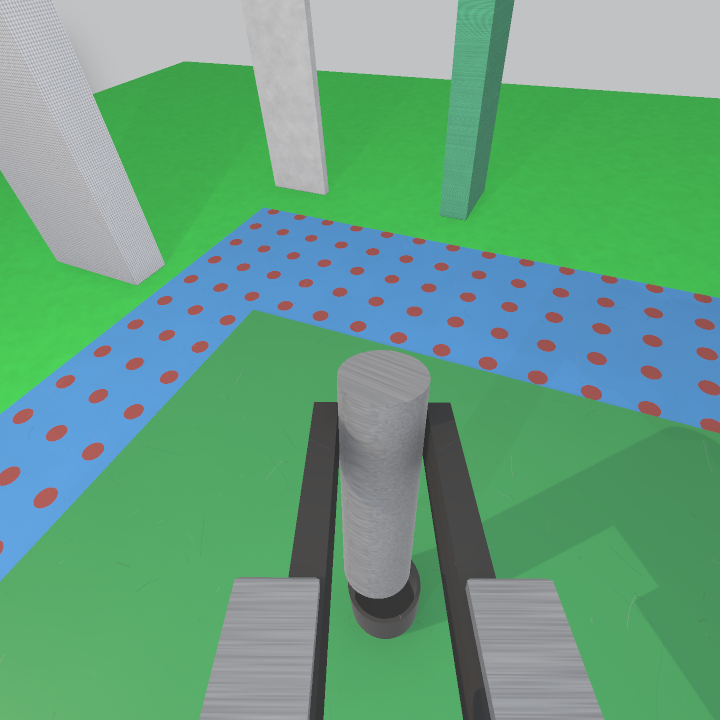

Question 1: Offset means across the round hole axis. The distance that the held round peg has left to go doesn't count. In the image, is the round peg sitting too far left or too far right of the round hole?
Left
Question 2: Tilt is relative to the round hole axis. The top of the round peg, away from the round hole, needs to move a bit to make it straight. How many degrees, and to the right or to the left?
3° to the left
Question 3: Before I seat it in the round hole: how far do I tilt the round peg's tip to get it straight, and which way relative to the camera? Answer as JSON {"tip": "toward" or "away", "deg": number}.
{"tip": "away", "deg": 12}
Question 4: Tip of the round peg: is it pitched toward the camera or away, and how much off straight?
Toward, 12°
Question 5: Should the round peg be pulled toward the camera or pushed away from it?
pulled
